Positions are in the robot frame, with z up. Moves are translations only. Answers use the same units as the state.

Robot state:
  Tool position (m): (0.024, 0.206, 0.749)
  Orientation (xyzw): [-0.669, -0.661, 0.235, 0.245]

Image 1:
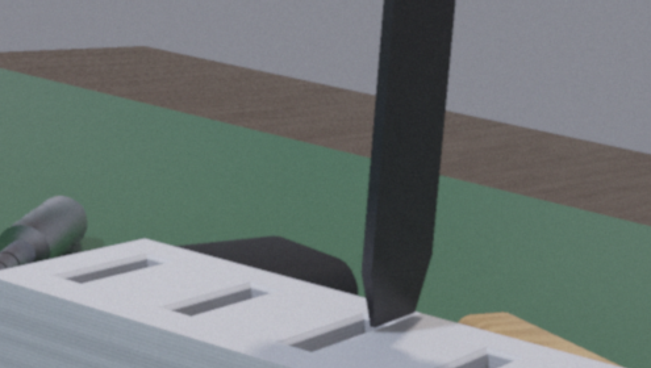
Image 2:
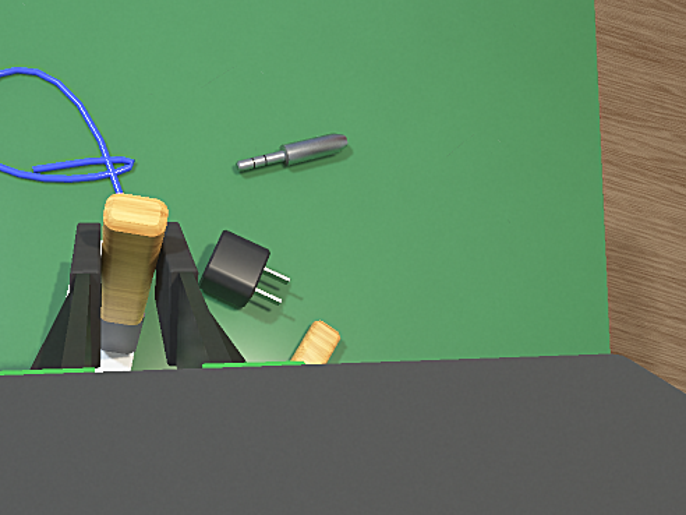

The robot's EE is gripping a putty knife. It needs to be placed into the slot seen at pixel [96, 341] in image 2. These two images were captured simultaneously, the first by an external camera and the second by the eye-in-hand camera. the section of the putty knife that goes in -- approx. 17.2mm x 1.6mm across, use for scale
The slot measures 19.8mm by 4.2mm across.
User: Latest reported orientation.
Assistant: [-0.669, -0.661, 0.235, 0.245]
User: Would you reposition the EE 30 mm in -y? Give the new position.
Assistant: (0.024, 0.176, 0.749)
